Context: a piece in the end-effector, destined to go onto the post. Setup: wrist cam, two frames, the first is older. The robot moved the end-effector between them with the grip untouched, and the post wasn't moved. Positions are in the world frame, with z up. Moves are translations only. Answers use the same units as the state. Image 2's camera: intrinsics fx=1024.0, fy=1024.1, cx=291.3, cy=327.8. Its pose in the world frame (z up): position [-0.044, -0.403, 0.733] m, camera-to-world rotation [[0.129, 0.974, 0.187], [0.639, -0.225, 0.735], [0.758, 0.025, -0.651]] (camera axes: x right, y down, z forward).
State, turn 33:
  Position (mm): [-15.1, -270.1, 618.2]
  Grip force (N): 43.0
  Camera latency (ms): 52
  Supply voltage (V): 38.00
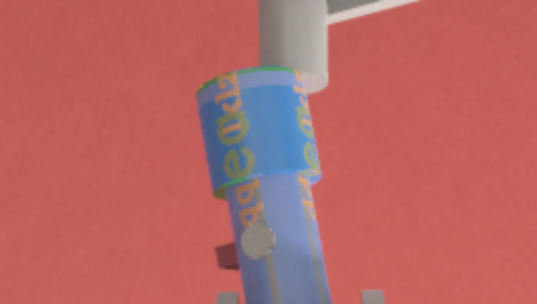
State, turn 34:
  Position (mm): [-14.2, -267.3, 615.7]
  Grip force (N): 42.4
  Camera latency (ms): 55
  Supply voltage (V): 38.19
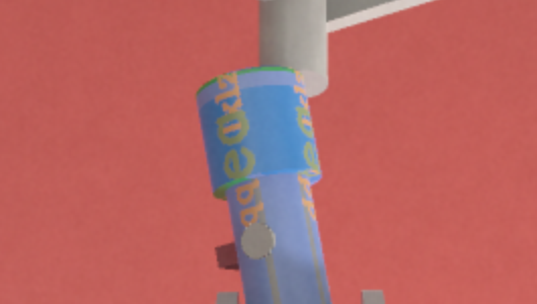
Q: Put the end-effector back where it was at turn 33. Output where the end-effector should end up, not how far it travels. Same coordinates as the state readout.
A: [-15.1, -270.1, 618.2]
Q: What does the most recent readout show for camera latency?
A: 55 ms
